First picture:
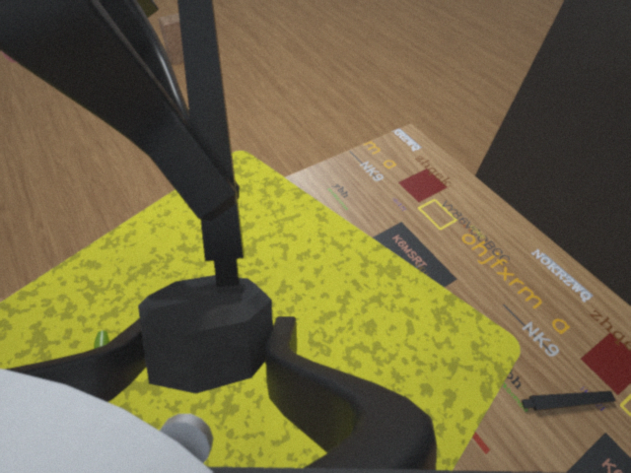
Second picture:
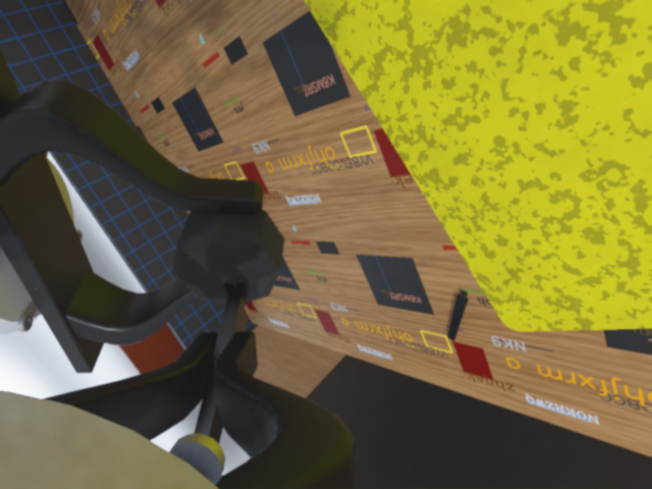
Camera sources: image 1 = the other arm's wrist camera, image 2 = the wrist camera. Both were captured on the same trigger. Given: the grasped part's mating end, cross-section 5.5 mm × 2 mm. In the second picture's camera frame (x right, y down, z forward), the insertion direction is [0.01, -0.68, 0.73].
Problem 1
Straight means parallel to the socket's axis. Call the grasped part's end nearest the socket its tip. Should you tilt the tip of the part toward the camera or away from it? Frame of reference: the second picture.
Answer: toward

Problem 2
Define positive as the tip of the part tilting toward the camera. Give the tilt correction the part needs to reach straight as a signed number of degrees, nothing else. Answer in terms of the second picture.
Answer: 2

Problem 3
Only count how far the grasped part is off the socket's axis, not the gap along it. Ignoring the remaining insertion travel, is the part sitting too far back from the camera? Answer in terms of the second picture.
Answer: No.

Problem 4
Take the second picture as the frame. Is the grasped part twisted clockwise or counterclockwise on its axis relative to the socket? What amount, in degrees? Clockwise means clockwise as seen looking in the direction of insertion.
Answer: counterclockwise, 2°

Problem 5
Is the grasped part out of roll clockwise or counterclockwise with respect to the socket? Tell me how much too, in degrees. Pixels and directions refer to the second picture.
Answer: counterclockwise, 2°

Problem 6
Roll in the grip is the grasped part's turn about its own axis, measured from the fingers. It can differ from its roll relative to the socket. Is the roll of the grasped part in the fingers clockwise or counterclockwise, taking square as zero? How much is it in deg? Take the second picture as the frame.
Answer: 0°
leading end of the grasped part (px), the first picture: (228, 284)
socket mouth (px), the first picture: (229, 290)
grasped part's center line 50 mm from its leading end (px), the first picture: (203, 66)
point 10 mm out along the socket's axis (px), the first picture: (226, 250)
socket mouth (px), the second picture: (230, 290)
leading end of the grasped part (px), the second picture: (242, 289)
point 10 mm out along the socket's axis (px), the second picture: (223, 318)
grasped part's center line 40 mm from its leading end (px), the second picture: (209, 426)
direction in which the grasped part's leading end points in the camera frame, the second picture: [0.02, -0.65, 0.76]
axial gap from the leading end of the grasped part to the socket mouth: 0 mm
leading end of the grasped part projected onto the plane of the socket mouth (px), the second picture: (242, 288)
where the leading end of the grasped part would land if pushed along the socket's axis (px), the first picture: (228, 285)
